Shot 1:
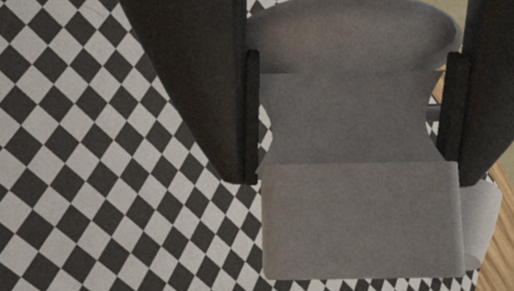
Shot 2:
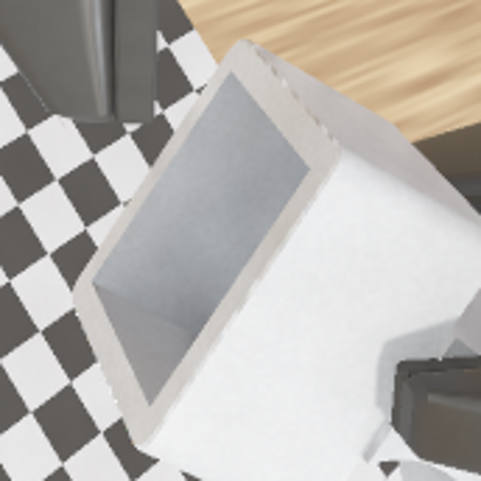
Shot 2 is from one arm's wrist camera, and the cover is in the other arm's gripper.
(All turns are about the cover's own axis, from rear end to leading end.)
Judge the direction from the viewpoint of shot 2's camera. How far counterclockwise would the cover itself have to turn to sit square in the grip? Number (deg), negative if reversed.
0

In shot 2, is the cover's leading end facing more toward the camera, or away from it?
toward
